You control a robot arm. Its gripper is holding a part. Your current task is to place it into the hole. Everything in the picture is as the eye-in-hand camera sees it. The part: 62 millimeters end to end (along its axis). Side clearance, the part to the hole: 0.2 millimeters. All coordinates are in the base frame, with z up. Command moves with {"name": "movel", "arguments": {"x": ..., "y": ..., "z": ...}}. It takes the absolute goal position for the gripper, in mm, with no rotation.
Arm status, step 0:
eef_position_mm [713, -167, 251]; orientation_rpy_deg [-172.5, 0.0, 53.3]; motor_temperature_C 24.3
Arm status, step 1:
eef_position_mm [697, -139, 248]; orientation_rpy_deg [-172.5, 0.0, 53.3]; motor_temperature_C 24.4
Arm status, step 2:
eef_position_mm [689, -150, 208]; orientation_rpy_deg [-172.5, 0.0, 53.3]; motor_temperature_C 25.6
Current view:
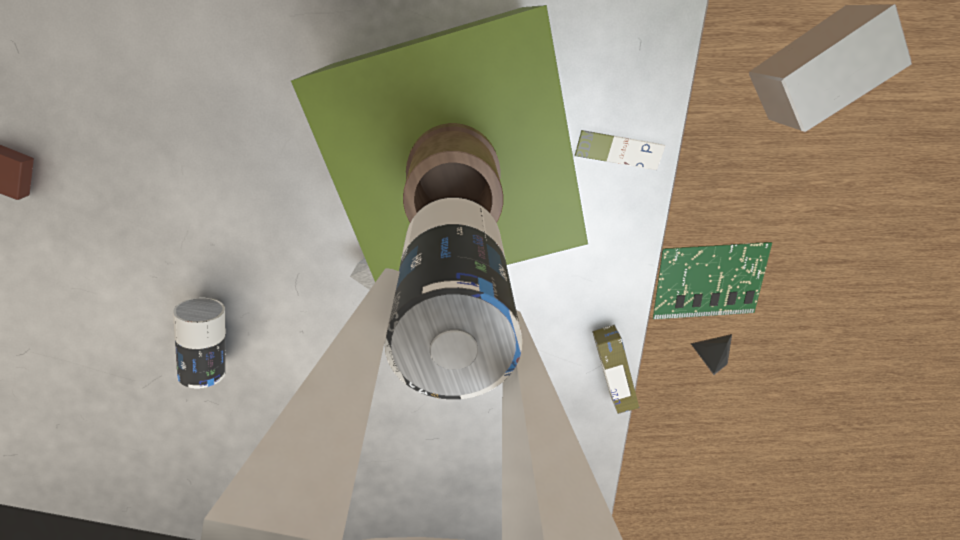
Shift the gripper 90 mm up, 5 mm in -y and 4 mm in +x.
{"name": "movel", "arguments": {"x": 693, "y": -155, "z": 298}}
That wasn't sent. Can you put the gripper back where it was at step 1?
{"name": "movel", "arguments": {"x": 697, "y": -139, "z": 248}}
